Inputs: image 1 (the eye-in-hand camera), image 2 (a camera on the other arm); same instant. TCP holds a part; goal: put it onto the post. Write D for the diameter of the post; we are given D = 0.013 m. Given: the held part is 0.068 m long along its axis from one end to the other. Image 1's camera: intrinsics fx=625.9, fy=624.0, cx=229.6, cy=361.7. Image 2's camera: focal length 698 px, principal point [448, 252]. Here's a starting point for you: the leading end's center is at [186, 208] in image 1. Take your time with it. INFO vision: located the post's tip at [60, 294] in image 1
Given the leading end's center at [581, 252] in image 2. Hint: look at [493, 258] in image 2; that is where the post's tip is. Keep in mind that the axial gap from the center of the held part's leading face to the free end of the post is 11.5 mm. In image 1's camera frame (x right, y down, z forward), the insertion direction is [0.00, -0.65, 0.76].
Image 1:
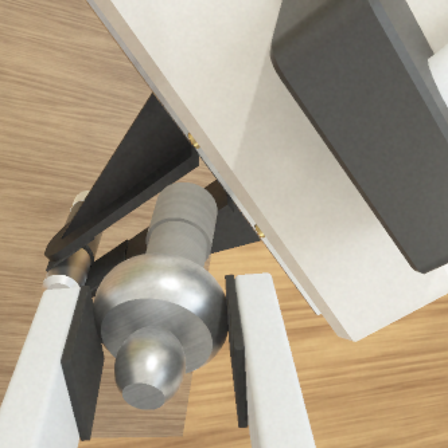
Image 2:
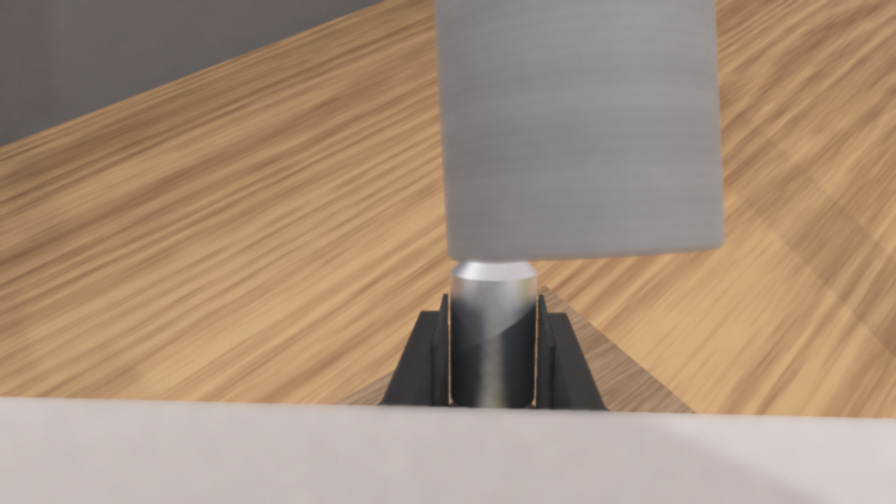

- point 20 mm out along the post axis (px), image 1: [47, 331]
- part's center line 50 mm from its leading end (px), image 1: [157, 336]
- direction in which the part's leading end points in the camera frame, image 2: [0.05, 1.00, 0.03]
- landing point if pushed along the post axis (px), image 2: [576, 420]
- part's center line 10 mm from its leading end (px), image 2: [573, 97]

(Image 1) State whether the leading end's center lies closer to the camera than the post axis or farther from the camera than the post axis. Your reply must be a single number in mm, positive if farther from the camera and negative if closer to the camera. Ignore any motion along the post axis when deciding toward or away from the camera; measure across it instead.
-49.5

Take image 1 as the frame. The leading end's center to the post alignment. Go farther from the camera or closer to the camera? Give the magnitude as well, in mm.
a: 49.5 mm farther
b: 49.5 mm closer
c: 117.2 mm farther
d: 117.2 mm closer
a
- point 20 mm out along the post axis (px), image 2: [495, 121]

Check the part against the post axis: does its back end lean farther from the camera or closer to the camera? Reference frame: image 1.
farther
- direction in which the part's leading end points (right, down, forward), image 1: [0.09, -0.75, 0.66]

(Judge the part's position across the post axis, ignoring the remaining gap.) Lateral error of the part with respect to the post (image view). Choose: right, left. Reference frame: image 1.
Right

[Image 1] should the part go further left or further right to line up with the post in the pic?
further left

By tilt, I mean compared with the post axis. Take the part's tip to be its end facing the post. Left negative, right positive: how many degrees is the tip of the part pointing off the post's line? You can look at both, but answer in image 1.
2°

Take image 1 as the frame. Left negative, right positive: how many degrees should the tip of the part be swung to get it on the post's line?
-2°
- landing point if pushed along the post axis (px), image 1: [188, 190]
